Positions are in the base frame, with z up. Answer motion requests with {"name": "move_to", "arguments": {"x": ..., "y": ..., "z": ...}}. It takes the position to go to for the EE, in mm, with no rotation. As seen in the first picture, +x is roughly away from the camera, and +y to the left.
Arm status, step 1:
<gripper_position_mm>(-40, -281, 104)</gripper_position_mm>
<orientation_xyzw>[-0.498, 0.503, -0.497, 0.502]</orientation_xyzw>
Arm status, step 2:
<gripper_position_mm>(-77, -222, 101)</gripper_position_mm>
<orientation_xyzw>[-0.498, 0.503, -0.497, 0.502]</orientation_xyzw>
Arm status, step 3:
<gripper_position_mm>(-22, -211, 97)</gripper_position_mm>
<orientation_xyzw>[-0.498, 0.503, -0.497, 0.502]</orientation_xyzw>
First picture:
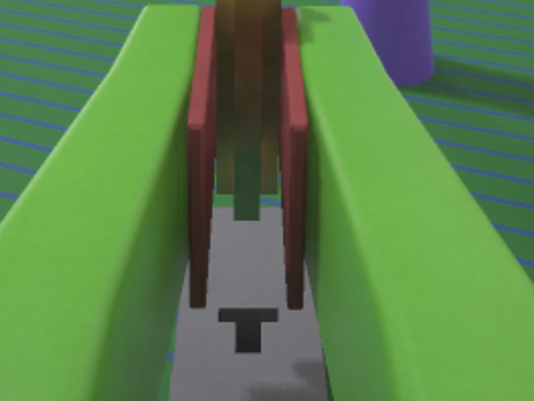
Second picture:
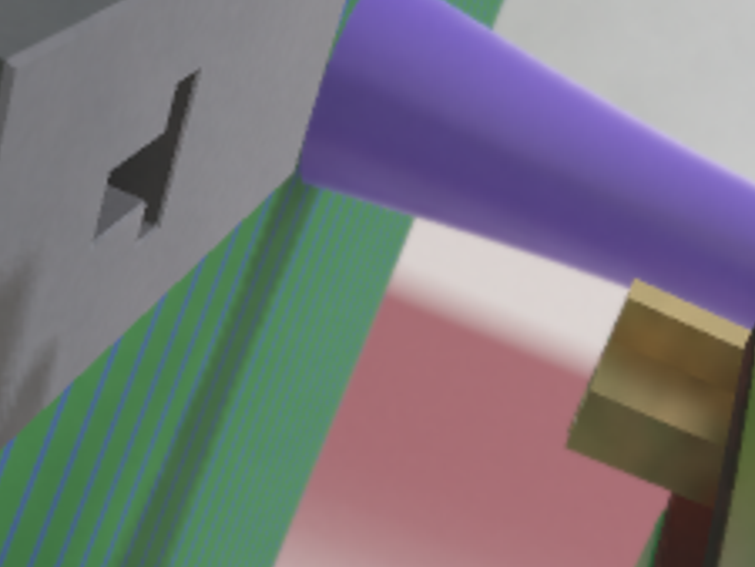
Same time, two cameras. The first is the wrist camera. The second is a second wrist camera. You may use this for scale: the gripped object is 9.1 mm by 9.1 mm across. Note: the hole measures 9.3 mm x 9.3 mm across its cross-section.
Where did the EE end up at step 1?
(-40, -281, 104)

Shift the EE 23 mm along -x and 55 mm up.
{"name": "move_to", "arguments": {"x": -45, "y": -211, "z": 152}}

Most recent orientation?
[-0.498, 0.503, -0.497, 0.502]
